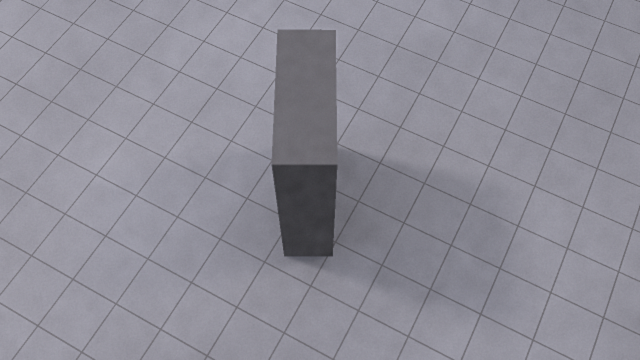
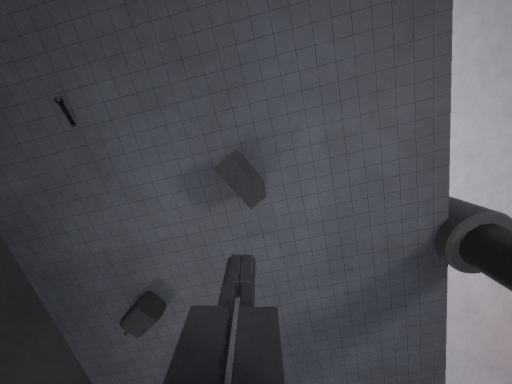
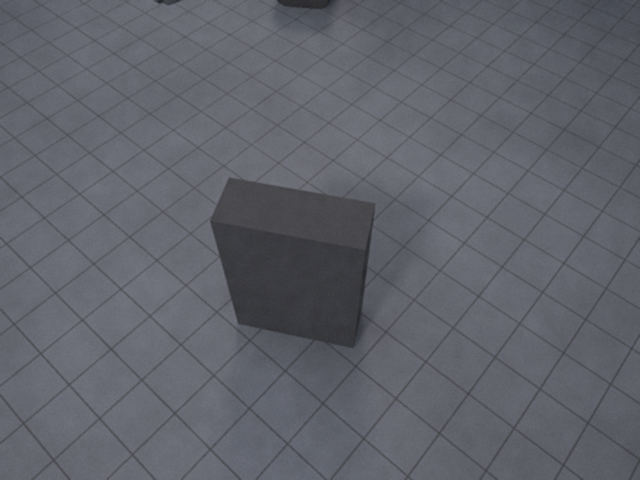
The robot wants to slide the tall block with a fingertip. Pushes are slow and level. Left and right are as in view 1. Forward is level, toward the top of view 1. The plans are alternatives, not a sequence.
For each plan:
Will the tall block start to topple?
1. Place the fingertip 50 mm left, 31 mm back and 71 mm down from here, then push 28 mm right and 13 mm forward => Yes
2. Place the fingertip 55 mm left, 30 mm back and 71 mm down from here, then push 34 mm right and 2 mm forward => Yes
